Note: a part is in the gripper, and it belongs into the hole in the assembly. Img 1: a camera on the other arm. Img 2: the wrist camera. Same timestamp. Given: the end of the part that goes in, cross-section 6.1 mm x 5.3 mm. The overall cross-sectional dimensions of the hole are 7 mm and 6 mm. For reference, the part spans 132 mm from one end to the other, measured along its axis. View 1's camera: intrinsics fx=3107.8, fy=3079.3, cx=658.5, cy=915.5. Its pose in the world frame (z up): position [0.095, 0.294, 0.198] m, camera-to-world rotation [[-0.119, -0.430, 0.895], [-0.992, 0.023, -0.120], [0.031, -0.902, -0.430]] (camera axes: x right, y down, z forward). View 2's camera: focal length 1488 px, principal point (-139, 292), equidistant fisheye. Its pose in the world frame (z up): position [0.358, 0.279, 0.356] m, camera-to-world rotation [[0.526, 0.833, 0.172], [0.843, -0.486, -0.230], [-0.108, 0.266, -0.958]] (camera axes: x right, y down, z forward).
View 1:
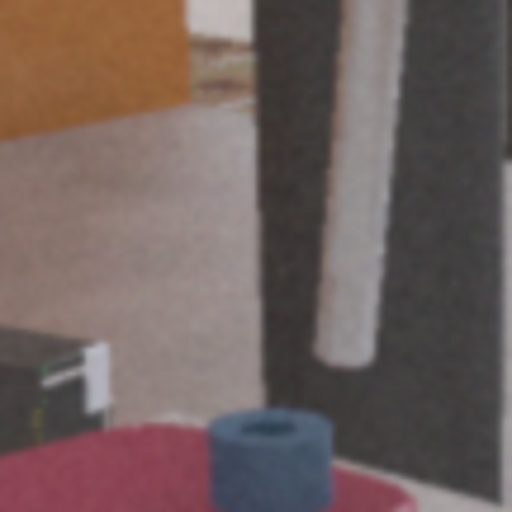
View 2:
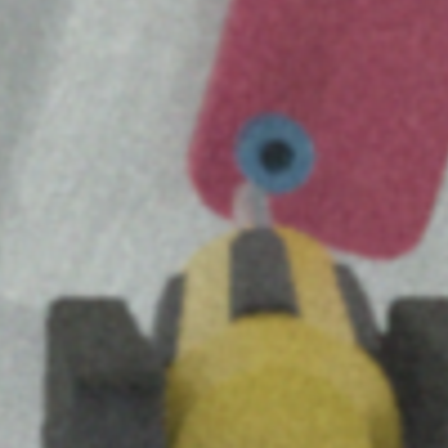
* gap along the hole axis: 6.7 mm
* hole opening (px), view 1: (269, 426)
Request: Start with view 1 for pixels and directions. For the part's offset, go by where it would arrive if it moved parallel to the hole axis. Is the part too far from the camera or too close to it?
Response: Too far from the camera, by 2.4 mm.
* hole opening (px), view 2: (277, 156)
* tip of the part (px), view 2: (249, 198)
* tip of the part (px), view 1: (343, 359)
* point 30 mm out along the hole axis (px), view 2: (309, 191)
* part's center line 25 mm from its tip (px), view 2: (252, 225)
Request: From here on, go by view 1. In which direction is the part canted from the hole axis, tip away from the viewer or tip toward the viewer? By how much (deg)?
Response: away, 6°
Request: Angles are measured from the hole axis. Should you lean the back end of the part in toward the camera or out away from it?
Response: away
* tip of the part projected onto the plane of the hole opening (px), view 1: (344, 420)
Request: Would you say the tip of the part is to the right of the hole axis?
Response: yes
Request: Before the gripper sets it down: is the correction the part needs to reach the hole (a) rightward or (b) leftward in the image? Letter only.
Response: b
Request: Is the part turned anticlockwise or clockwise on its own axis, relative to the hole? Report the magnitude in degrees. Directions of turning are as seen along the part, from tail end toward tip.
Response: Can't tell exactly from this view: probably between 6° clockwise and 25° anticlockwise. I'd look again from closer, or from another side.
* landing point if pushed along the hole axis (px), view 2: (244, 190)
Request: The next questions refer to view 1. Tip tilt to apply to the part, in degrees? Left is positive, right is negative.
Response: -5°
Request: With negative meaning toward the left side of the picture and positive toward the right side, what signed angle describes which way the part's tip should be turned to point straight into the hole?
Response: +5°
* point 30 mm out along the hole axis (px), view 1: (262, 144)
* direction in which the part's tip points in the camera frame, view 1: [-0.13, 0.85, 0.50]
